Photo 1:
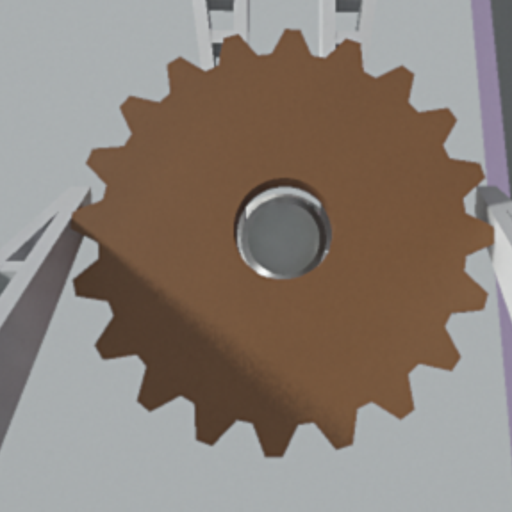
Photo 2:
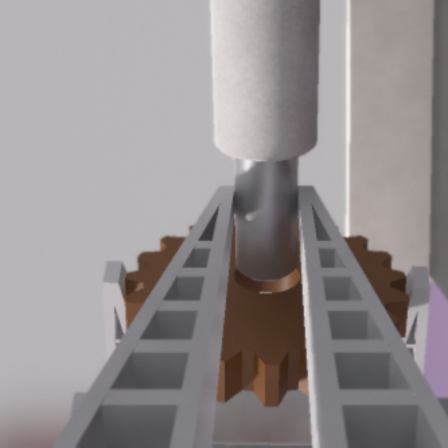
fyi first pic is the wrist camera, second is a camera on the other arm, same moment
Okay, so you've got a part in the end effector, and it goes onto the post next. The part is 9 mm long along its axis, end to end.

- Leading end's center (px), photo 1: (284, 234)
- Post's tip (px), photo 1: (283, 238)
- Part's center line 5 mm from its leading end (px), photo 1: (284, 230)
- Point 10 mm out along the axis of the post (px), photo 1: (284, 234)
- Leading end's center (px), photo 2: (266, 274)
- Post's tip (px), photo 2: (266, 267)
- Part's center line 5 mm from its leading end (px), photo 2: (266, 295)
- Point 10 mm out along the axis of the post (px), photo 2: (266, 306)
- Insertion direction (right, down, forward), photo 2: [0.00, -0.95, -0.31]
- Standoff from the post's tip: 0.0015 m
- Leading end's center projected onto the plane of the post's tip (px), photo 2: (266, 268)
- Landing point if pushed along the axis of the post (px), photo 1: (284, 235)
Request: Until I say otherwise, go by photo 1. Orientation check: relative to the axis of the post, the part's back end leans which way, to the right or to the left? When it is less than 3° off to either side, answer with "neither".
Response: neither
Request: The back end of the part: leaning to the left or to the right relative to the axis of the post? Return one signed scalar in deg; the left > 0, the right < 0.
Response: 1
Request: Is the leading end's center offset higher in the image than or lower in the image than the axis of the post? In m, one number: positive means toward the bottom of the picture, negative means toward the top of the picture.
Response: -0.0005
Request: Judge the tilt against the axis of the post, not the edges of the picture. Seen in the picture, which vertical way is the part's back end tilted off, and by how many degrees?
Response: Up, 2°
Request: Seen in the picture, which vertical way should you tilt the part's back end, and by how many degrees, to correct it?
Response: Down, 2°
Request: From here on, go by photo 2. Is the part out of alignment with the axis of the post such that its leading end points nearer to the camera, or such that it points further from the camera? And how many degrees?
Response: 2° further
